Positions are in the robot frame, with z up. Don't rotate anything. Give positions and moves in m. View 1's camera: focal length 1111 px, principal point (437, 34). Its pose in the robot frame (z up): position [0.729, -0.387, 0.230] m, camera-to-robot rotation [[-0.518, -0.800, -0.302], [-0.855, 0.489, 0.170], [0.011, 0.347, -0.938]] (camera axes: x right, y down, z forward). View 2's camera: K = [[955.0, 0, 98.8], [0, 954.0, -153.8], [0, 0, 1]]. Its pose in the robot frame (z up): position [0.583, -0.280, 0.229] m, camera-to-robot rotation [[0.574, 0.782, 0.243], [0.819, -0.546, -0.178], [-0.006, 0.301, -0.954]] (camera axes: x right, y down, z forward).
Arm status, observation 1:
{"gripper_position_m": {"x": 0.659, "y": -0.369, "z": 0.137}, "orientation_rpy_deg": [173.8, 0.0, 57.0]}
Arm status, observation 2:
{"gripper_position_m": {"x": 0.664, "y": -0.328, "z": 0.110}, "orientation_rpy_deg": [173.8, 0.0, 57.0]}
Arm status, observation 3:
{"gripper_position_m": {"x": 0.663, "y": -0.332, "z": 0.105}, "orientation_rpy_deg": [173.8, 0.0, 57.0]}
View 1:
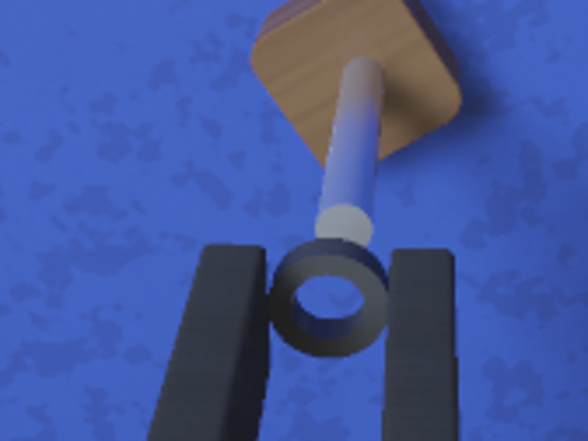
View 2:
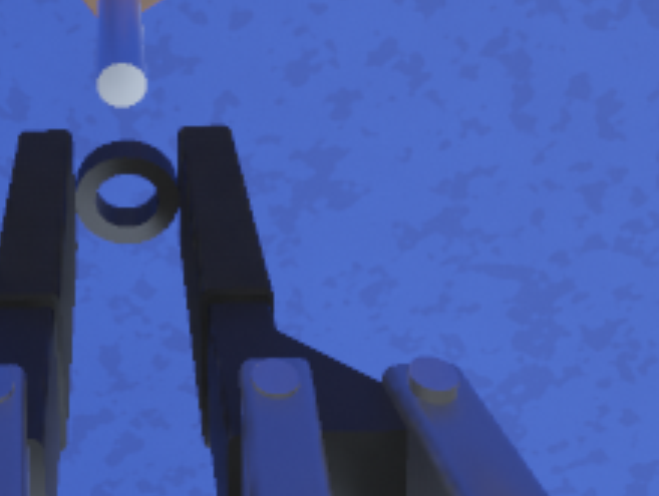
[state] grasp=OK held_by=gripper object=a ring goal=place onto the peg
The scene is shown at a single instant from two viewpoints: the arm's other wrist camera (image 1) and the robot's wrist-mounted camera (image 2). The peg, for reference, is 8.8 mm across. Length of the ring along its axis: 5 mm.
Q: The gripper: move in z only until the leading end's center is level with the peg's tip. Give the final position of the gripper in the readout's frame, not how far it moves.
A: {"x": 0.663, "y": -0.332, "z": 0.083}

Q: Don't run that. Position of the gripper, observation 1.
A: {"x": 0.659, "y": -0.369, "z": 0.137}
